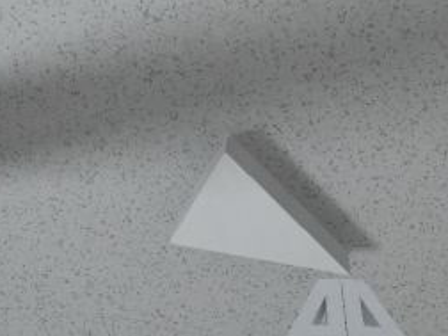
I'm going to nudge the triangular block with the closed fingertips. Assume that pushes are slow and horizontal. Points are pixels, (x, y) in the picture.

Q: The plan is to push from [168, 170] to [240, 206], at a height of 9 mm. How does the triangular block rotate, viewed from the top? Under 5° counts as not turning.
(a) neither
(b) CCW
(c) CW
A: a
